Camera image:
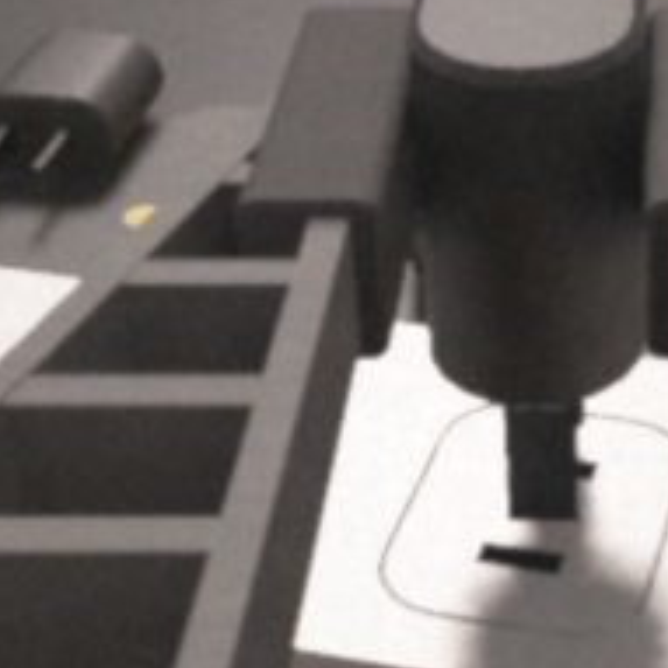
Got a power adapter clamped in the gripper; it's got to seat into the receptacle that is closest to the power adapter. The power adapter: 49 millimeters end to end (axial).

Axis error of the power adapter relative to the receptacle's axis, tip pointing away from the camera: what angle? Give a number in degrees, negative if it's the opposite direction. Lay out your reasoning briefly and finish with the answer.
Tip at (547, 470)
30 mm back along its center line: (538, 188)
If it were straight, that would be at (545, 184)
The difference has a component of 3.8 px towards the camera
At about 6.17 px/mm, that's 3.8 / 6.17 = 0.6 mm
Its top leans asin(0.6 / 30) = 1° that way, so its tip points away from the camera
Final answer: +1

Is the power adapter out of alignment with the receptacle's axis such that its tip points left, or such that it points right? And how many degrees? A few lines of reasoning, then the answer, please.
Tip at (547, 470)
30 mm back along its center line: (538, 188)
If it were straight, that would be at (545, 184)
The difference has a component of 7.2 px left
At about 12.03 px/mm, that's 7.2 / 12.03 = 0.6 mm
Its top leans asin(0.6 / 30) = 1° that way, so its tip points right
Final answer: right, 1 deg

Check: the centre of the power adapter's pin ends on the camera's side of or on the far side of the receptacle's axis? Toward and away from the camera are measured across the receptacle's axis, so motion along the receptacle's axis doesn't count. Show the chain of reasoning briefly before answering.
Tip at (547, 470), receptacle at (539, 510)
Gap along the axis ≈ 1.7 mm
Pushed straight in, it lands at (548, 485)
Its miss has a component of 25.0 px away from the camera
Scale that way ≈ 7.3 px/mm
Offset = 25.0 / 7.3 = 3.4 mm
Final answer: far side

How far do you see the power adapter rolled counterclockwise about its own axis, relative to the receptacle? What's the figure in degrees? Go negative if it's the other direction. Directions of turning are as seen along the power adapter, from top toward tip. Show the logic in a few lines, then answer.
Across its tip, its midline runs from (513, 470) to (582, 470)
Matched to the receptacle, that would run from (514, 465) to (581, 474)
So it's rolled about 12° counterclockwise
Final answer: +12

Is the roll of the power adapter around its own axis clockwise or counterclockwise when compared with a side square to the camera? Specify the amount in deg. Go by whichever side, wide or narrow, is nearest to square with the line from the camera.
clockwise, 4 deg
